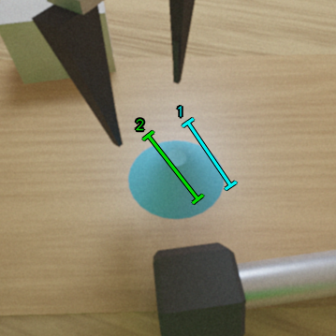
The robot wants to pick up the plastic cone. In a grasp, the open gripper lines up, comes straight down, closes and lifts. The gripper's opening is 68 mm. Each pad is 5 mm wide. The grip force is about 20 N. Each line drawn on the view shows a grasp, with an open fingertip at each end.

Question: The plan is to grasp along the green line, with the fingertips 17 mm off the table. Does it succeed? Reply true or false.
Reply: false
